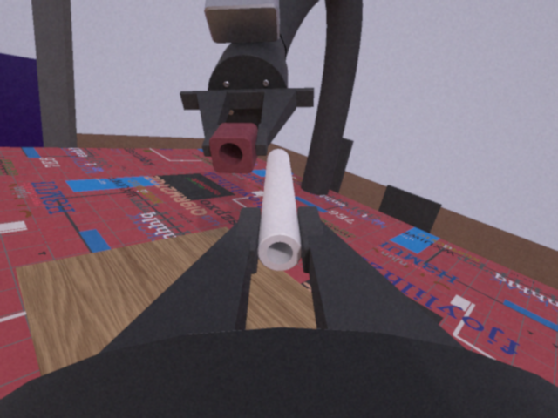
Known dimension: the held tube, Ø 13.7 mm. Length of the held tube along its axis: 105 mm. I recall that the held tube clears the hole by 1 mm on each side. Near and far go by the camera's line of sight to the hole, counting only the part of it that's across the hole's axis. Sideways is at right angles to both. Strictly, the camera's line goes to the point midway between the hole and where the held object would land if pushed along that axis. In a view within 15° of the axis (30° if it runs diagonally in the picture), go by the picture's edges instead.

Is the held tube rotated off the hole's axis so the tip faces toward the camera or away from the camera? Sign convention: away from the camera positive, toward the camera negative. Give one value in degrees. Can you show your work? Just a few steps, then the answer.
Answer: Tip at [278, 159]
50 mm back along its center line: [278, 188]
If it were straight, that would be at [268, 204]
The difference has a component of 17.8 px toward the camera
At about 1.75 px/mm, that's 17.8 / 1.75 = 10.2 mm
Its tail end leans asin(10.2 / 50) = 12° that way, so its tip points away from the camera
Answer: +12
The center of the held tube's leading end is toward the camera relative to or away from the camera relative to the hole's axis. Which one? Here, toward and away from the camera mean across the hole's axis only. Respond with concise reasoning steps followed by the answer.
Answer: Tip at [278, 159], hole at [230, 154]
Gap along the axis ≈ 6.7 mm
Pushed straight in, it lands at [279, 155]
Its miss has a component of 16.9 px toward the camera
Scale that way ≈ 1.39 px/mm
Offset = 16.9 / 1.39 = 12.2 mm
Answer: toward
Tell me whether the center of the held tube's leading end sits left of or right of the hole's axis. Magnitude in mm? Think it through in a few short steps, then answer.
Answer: Tip at [278, 159], hole at [230, 154]
Gap along the axis ≈ 6.7 mm
Pushed straight in, it lands at [279, 155]
Its miss has a component of 45.9 px right
Scale that way ≈ 1.56 px/mm
Offset = 45.9 / 1.56 = 29.4 mm
Answer: right, 29.4 mm
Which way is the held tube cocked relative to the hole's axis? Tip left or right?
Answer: left
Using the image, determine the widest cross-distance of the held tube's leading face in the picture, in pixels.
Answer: 22 px
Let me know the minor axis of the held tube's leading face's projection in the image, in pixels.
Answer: 21 px
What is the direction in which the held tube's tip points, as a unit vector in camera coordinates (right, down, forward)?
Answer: [0.00, -0.42, 0.91]
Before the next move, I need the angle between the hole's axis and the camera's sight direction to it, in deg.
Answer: 29°
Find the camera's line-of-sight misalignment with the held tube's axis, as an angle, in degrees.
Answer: 15°
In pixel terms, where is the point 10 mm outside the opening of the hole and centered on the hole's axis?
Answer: [227, 160]
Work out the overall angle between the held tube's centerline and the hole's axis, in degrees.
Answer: 12°
